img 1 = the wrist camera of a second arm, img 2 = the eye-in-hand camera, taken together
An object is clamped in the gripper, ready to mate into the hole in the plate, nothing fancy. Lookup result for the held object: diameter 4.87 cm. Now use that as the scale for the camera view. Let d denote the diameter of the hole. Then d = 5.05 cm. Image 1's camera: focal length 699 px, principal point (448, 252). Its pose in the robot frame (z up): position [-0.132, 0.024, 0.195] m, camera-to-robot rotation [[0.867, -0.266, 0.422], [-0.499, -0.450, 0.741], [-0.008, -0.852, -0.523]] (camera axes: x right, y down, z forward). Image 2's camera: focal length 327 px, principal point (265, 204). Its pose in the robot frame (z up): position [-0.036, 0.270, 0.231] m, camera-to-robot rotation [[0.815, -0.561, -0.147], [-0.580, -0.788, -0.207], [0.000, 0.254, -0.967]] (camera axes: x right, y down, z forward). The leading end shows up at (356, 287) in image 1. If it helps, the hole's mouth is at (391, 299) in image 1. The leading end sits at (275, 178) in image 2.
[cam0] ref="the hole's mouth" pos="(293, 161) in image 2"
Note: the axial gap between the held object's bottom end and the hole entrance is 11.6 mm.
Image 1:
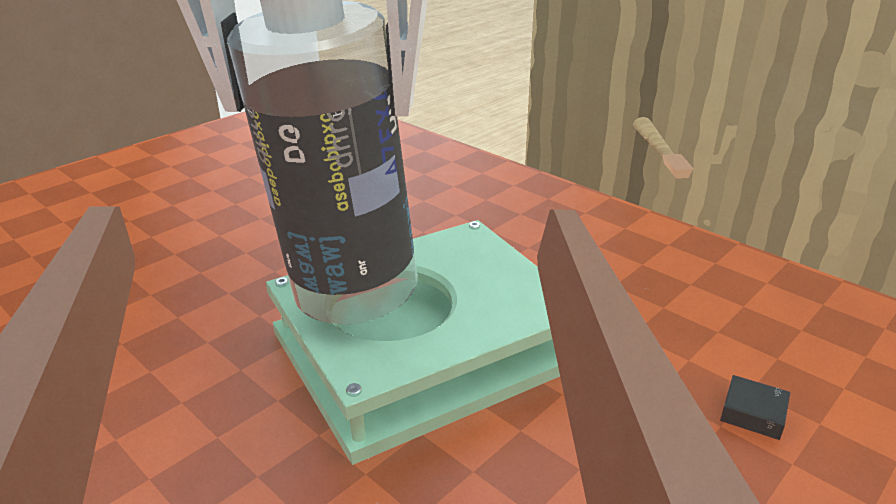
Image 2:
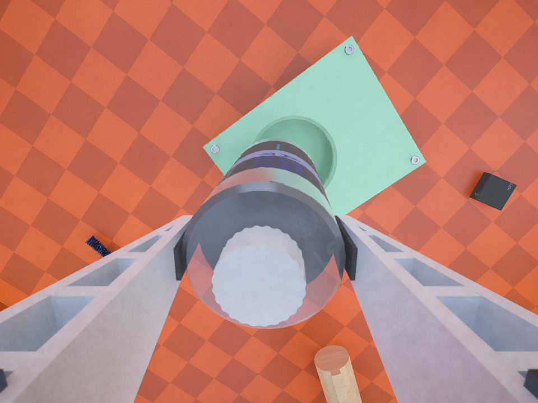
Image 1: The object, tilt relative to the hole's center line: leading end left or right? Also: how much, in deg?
4° right
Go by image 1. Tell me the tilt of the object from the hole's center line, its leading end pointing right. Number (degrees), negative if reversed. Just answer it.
4
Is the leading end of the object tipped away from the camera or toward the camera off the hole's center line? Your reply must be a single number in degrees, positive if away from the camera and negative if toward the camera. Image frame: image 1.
3
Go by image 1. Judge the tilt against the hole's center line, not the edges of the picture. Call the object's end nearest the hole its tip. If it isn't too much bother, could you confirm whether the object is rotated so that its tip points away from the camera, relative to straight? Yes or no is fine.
Yes
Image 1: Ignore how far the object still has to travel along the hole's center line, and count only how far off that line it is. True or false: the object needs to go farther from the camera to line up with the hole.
True
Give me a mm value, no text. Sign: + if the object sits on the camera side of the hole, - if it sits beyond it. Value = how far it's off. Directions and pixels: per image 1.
6
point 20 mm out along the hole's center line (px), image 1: (388, 258)
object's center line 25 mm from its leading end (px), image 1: (346, 234)
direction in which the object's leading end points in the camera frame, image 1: [0.08, 0.82, 0.57]
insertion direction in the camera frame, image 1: [0.01, 0.85, 0.52]
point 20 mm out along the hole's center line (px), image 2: (296, 165)
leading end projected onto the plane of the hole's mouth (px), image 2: (274, 175)
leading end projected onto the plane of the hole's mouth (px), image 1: (358, 311)
